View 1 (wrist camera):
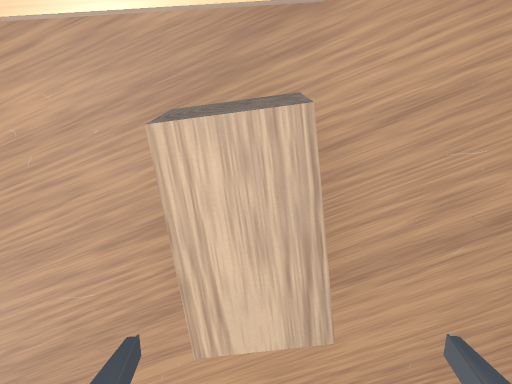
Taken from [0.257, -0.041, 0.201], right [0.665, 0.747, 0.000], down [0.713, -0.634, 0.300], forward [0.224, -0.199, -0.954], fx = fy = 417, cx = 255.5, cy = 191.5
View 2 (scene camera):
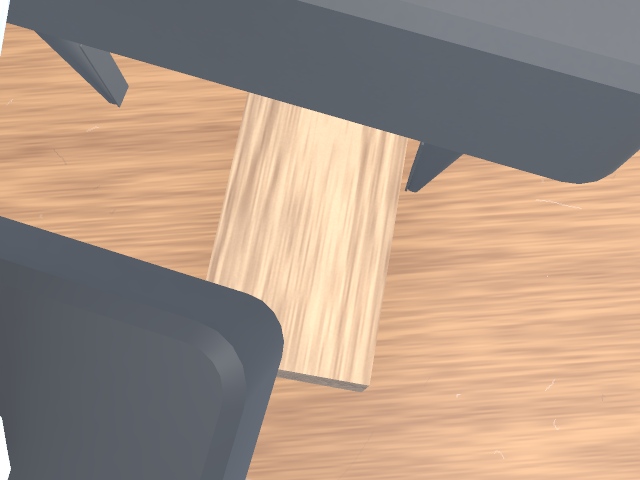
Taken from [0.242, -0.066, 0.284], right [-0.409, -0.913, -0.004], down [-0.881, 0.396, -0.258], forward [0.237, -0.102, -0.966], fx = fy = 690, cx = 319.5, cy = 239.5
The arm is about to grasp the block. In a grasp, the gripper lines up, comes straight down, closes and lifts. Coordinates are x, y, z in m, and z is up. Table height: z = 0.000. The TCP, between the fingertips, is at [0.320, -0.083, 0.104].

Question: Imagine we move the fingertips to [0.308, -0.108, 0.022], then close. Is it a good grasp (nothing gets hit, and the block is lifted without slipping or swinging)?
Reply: No.

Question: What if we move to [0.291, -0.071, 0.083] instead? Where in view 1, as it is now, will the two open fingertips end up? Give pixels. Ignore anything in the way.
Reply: [115, 218] and [393, 217]

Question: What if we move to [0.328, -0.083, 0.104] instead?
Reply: [160, 362] and [460, 362]

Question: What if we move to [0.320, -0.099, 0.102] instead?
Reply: [103, 371] and [395, 370]

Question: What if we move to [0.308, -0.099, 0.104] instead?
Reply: [67, 350] and [370, 349]

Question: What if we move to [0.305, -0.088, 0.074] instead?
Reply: [120, 268] and [368, 267]
